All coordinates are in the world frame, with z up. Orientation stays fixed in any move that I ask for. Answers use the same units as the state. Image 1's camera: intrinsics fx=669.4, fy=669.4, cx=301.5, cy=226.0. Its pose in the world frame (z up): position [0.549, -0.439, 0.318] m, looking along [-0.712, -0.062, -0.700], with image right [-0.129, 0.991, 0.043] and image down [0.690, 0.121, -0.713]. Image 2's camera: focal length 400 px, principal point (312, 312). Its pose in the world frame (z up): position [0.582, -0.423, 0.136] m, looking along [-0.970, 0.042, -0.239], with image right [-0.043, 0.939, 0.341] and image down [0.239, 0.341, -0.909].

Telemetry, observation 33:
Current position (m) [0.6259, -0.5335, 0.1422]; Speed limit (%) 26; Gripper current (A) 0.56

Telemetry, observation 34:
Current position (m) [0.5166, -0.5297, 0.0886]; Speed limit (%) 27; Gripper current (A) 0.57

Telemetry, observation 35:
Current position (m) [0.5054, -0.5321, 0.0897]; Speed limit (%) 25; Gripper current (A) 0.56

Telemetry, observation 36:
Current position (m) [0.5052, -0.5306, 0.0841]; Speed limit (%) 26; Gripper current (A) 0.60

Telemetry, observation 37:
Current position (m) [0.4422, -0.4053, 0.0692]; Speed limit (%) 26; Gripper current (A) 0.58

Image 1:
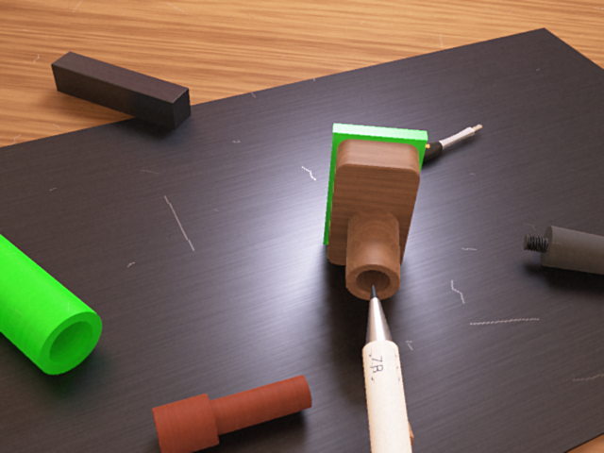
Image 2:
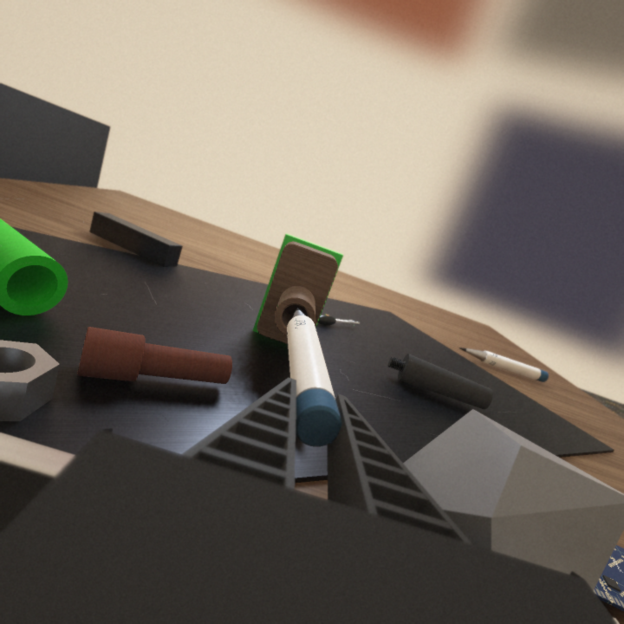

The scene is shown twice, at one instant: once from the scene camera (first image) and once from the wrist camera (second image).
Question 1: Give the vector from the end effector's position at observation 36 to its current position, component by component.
[-0.0630, 0.1253, -0.0149]
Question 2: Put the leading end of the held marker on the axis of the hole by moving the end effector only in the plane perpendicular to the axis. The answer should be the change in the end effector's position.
[0.0000, 0.0008, -0.0085]
